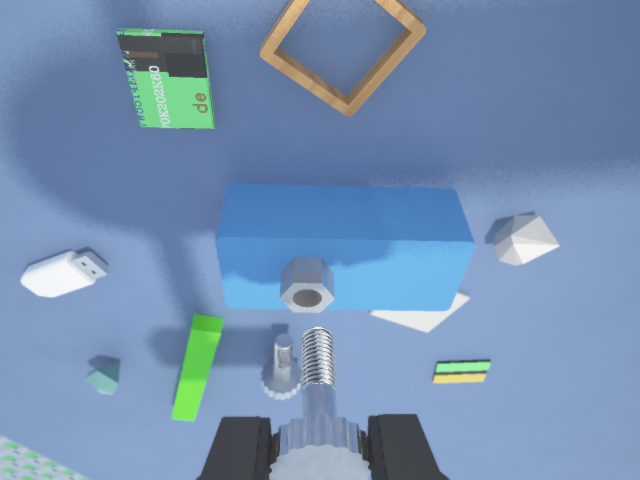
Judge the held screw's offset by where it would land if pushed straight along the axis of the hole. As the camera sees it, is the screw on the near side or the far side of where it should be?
the near side

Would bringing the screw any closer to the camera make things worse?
Yes

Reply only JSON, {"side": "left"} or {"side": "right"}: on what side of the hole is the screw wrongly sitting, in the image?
{"side": "right"}

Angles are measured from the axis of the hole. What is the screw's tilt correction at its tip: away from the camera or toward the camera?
The tip needs 11° toward the camera.

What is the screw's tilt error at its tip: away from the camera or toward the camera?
The tip is off by 11° away from the camera.
